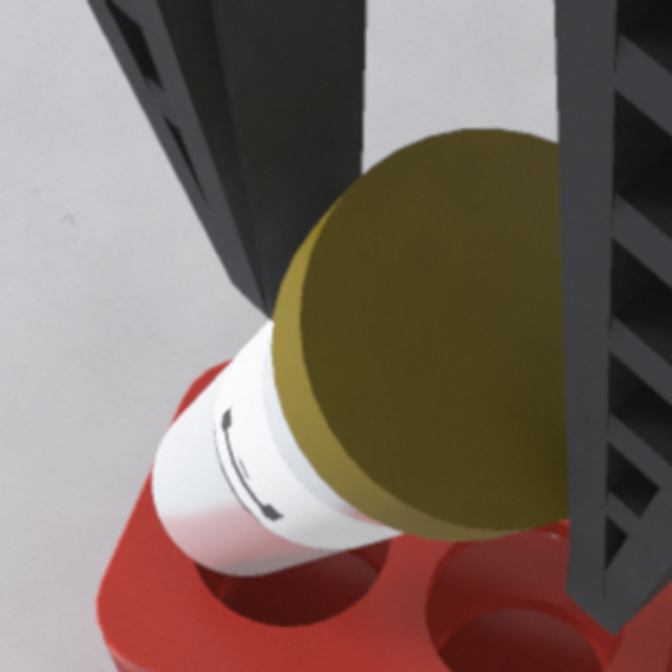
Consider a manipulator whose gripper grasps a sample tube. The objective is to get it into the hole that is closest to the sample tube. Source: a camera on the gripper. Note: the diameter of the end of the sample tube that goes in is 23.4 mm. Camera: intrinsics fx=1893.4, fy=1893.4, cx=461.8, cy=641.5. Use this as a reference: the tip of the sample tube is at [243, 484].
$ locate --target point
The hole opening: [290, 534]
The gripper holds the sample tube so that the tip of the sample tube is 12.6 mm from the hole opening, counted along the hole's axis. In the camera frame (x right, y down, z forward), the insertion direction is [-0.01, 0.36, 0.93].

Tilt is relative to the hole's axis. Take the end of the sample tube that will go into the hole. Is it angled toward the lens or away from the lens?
Away from the lens
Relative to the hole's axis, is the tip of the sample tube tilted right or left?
left
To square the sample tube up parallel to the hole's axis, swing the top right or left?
left
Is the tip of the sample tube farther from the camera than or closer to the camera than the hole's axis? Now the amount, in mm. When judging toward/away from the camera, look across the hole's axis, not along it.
farther, 2.2 mm
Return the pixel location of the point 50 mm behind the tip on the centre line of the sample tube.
[319, 438]
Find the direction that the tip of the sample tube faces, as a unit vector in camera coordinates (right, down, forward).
[-0.27, 0.01, 0.96]
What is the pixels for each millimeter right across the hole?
7.5
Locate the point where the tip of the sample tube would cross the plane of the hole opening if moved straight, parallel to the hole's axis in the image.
[252, 526]
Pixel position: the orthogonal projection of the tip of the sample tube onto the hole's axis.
[283, 493]
